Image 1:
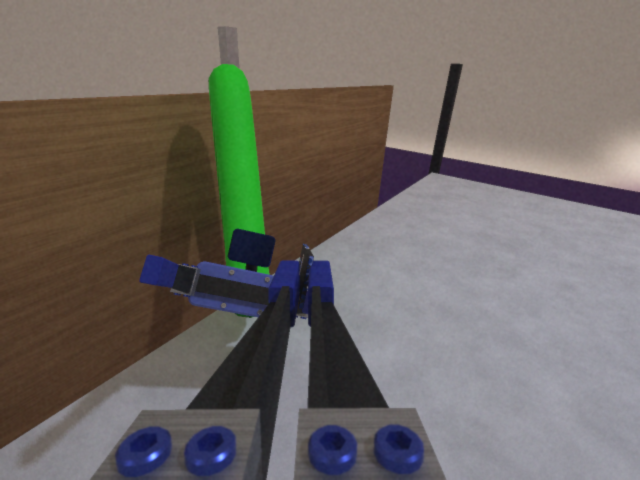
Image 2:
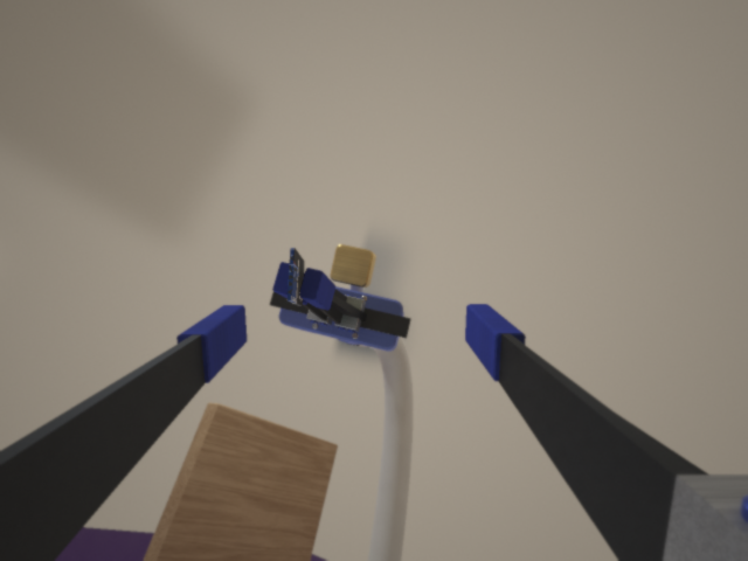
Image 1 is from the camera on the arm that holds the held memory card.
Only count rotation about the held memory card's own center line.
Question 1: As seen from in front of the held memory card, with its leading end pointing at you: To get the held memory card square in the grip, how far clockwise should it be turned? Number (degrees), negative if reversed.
12
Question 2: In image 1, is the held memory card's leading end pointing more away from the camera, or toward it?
Away
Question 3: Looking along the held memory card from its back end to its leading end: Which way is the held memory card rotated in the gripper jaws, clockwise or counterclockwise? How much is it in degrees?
Clockwise, 12°
